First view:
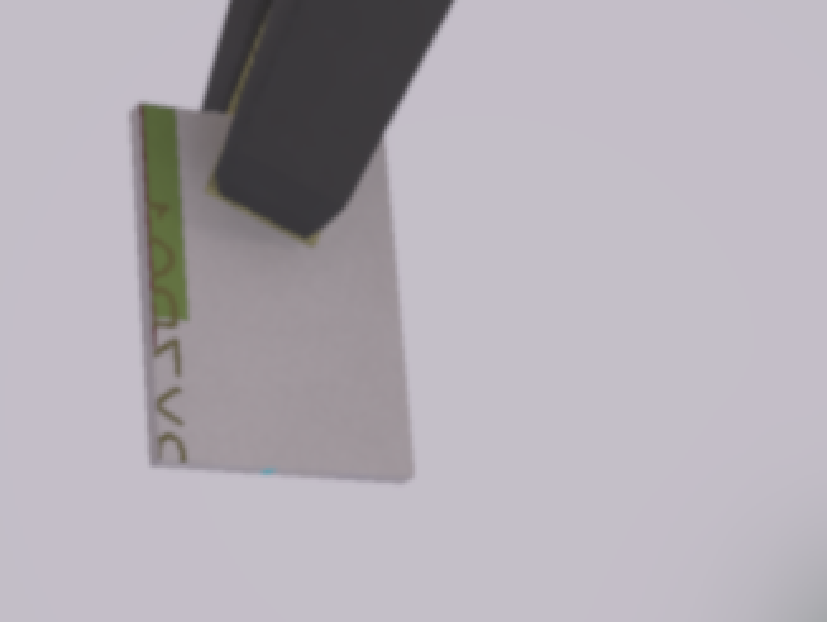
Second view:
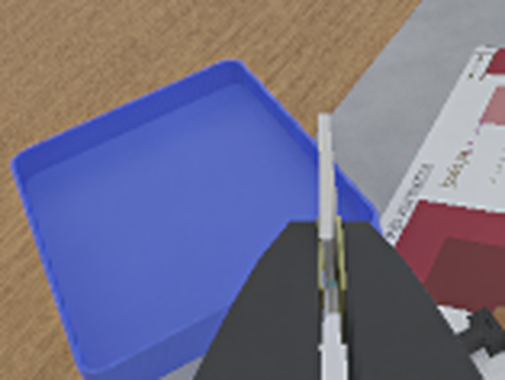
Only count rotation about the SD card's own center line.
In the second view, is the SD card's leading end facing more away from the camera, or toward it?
Away
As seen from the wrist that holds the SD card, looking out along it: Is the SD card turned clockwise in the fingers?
No
